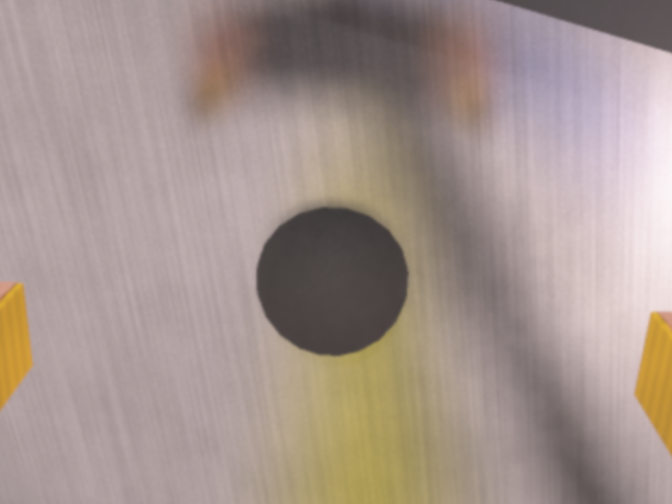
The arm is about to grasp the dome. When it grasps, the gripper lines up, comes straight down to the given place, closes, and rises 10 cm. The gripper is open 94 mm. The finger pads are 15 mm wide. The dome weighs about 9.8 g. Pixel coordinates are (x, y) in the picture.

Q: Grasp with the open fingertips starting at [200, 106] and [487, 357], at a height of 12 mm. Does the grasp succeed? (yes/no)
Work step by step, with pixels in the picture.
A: Way in: clear.
The fingers overlap it by 6 mm from their tips.
They meet a corner or a slope.
That's too steep for friction to hold.
Answer: no
